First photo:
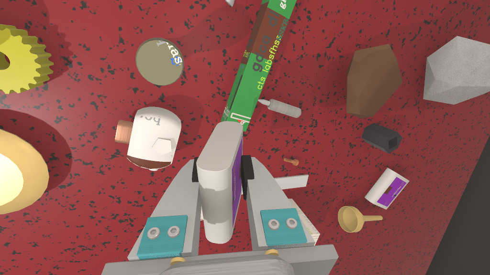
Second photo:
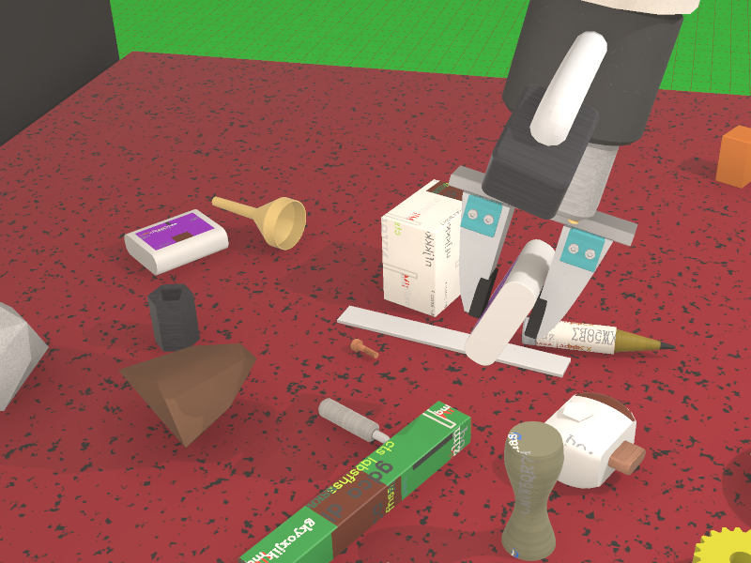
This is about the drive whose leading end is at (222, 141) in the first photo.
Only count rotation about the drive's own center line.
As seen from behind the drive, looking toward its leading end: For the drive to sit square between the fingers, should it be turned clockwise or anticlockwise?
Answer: clockwise
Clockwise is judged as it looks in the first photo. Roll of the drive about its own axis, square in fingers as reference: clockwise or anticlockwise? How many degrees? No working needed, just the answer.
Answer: clockwise, 15°
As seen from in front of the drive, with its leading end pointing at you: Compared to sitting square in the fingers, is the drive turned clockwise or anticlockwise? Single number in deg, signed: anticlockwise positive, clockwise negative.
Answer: -15
